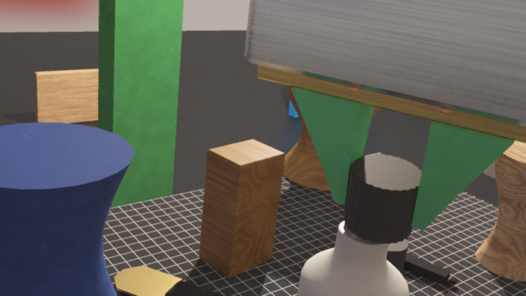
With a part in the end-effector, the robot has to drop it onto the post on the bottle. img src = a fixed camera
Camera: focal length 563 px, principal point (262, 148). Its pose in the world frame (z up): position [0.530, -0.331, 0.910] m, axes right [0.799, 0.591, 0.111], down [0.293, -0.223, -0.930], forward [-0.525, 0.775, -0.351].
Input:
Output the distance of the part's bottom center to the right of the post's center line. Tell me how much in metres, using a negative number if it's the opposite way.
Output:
0.0044
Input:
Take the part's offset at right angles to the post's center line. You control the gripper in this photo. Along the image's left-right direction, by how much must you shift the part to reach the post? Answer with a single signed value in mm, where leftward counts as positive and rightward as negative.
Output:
+4.4 mm
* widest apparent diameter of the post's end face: 51 px
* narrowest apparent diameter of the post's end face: 23 px
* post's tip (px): (364, 230)
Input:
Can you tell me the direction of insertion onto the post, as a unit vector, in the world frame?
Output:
[0.00, 0.00, -1.00]
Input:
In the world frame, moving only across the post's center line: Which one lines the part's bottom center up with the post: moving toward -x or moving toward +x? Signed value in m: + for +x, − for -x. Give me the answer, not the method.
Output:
-0.0040
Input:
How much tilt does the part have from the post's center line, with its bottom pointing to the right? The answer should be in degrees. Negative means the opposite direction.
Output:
0.5
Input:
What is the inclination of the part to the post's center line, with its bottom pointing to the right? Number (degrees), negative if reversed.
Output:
0.5
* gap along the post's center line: 0.0047 m
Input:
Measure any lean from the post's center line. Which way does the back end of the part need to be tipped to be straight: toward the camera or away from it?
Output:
The back end needs to be tipped away from the camera.
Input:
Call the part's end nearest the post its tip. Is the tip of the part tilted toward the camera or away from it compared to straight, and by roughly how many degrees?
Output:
Away from the camera, 7.7°
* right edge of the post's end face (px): (389, 236)
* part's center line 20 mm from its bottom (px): (385, 181)
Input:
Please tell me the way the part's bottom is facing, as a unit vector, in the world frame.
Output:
[-0.04, 0.13, -0.99]
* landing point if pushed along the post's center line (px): (375, 233)
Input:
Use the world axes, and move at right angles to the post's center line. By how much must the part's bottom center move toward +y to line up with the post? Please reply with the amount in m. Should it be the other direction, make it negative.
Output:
-0.0018
